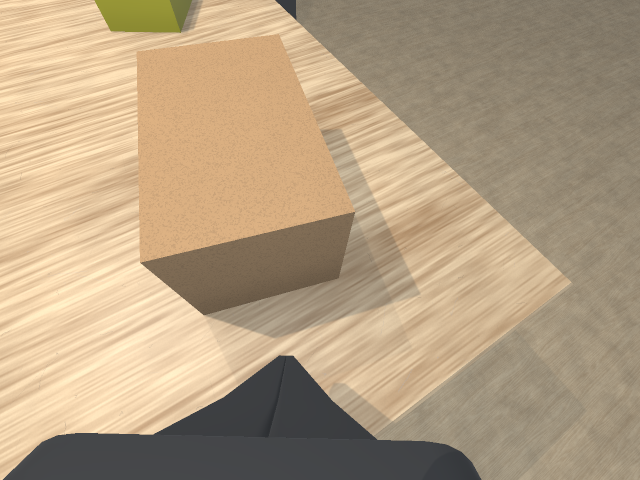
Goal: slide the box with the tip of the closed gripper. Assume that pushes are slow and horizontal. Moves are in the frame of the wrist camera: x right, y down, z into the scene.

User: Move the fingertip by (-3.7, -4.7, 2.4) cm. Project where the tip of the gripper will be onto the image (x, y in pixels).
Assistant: (220, 250)

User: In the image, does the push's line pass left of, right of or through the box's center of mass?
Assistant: Left of it

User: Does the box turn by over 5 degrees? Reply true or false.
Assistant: true

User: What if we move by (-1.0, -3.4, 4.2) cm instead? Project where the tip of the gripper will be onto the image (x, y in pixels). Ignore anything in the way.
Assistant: (276, 271)

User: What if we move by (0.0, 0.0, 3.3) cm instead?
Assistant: (293, 335)

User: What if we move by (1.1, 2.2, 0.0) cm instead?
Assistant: (310, 411)

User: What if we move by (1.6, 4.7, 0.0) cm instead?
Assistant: (322, 469)

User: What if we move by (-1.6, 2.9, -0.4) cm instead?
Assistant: (246, 433)

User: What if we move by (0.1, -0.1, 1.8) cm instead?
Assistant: (292, 344)

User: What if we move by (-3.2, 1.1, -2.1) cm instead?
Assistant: (191, 414)
